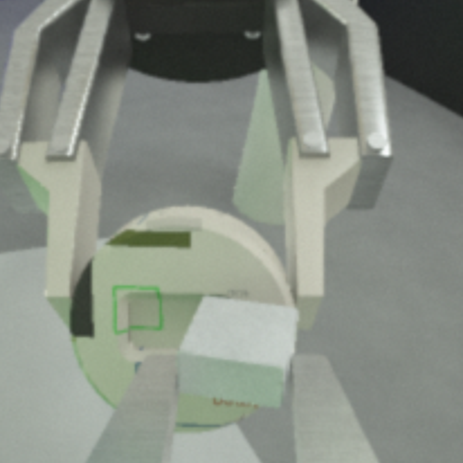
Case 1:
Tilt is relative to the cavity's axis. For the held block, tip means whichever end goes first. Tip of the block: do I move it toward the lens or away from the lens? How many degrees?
Away from the lens, 14°

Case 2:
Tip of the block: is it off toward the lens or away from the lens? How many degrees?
Toward the lens, 14°

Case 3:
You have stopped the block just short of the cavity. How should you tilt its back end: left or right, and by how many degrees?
Right, 8°

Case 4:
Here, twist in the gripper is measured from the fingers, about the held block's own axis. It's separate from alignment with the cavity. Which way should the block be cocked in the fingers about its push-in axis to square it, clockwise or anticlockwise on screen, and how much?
anticlockwise, 3°

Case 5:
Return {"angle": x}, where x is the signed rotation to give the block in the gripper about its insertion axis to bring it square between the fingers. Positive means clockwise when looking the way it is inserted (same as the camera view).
{"angle": -3}

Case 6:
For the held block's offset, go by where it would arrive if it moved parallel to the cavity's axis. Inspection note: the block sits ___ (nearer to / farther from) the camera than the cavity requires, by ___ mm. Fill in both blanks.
Nearer to, 5.0 mm

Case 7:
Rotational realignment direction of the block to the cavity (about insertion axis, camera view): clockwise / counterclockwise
counterclockwise

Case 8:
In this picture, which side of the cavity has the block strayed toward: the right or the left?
It has strayed toward the right.
